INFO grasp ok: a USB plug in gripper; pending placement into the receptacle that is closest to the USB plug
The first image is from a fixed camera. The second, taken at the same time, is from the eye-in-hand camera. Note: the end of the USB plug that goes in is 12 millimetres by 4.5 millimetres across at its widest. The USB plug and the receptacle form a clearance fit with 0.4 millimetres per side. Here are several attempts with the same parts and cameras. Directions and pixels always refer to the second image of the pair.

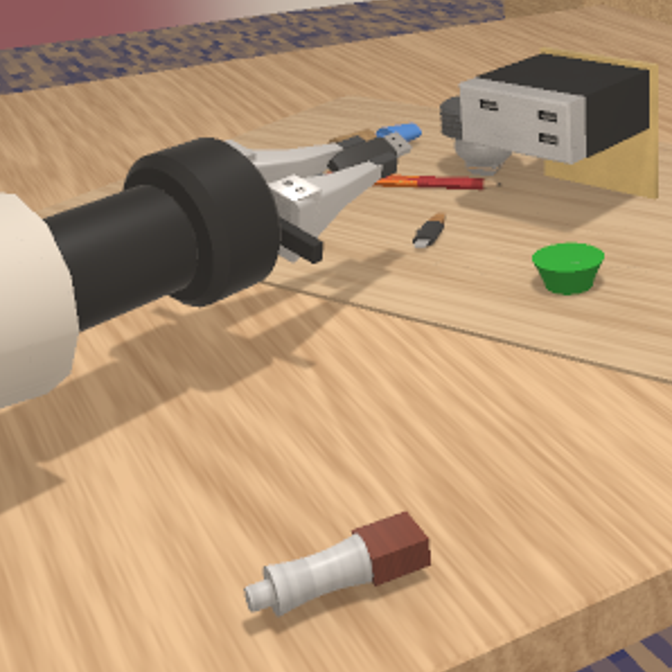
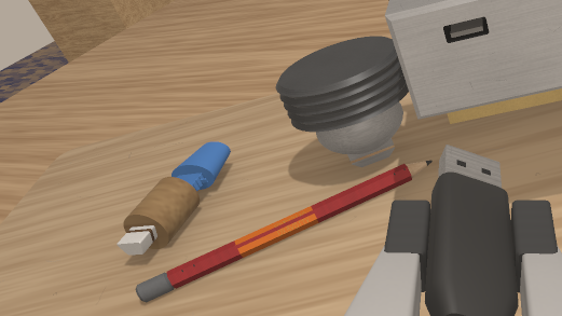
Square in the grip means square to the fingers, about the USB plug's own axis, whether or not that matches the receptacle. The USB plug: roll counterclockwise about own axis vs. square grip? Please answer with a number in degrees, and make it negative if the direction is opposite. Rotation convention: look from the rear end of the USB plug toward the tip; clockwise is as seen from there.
-22
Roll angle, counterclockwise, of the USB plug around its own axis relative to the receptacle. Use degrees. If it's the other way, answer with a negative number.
-35
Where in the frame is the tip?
(469, 161)
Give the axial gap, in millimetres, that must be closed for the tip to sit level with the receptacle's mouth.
70 mm

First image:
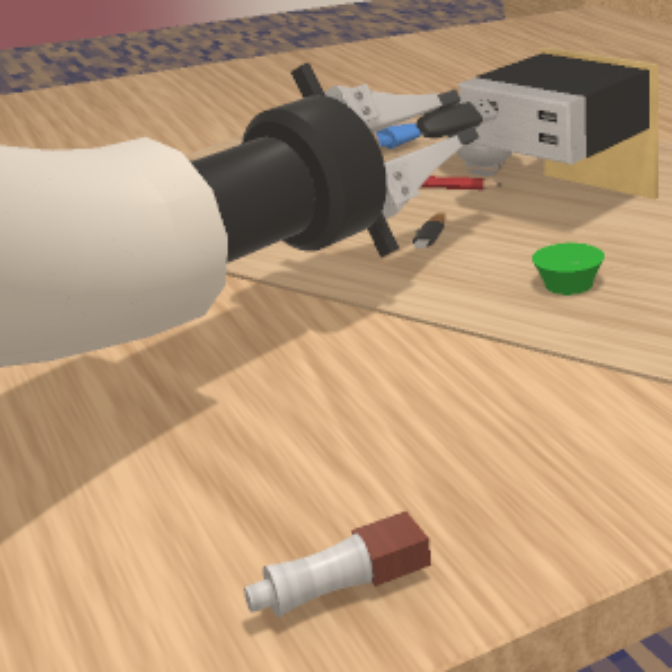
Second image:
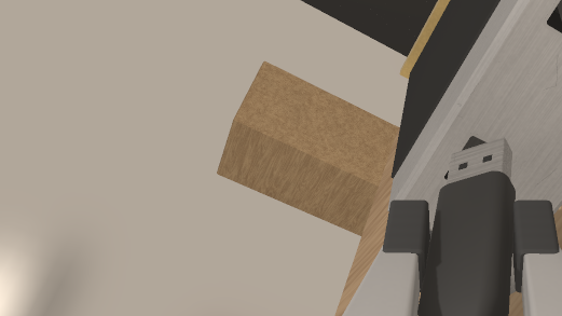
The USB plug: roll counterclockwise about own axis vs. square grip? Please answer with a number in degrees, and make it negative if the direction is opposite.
25
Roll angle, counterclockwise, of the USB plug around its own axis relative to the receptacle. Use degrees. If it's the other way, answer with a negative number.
-36
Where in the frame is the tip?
(481, 153)
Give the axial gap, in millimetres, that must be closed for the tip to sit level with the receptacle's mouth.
7 mm

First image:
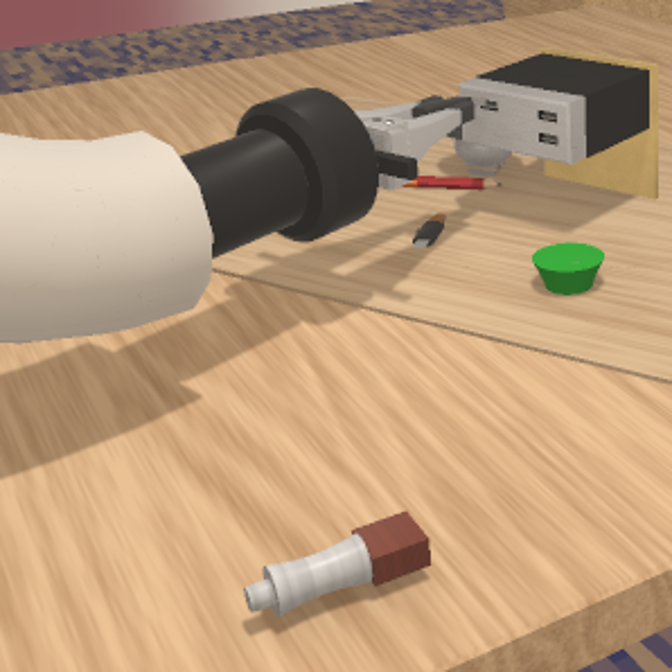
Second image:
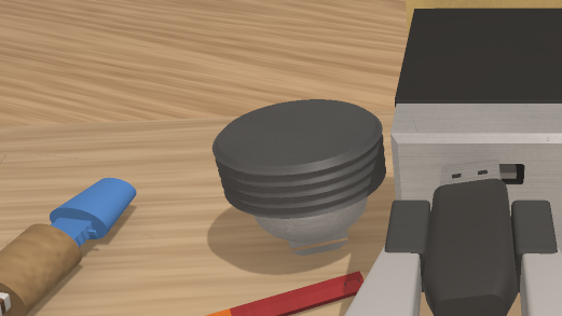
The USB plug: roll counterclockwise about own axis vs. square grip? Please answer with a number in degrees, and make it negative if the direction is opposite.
9
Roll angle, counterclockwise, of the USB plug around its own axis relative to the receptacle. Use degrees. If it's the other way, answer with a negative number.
9
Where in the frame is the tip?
(471, 171)
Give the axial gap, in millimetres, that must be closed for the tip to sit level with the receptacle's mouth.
3 mm

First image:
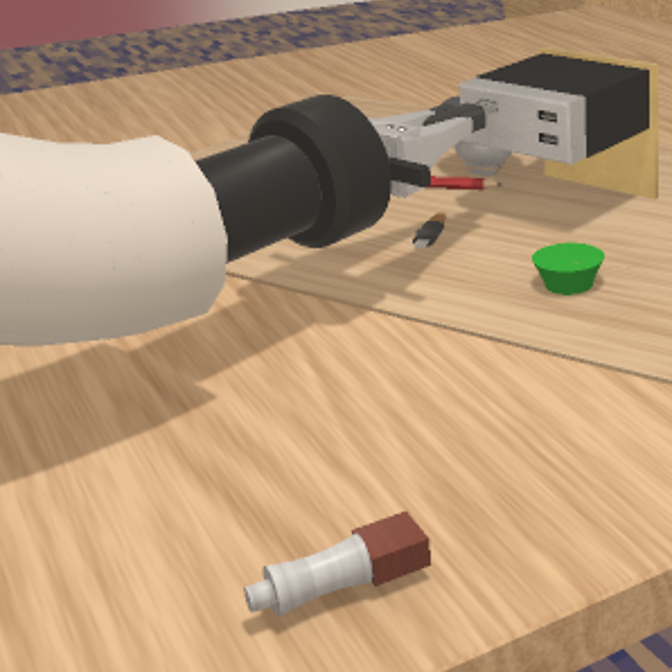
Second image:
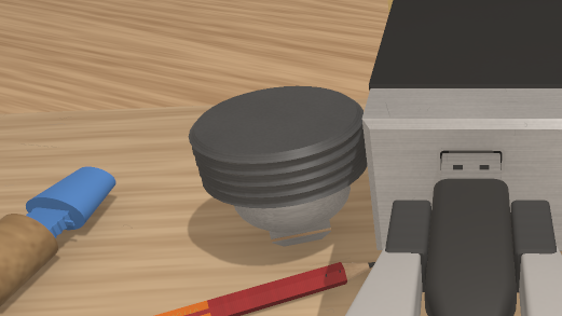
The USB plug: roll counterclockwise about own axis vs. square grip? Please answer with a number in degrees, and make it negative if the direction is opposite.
0
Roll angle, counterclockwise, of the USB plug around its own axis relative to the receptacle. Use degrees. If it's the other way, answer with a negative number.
0
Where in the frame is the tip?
(471, 161)
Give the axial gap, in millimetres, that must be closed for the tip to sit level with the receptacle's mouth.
0 mm
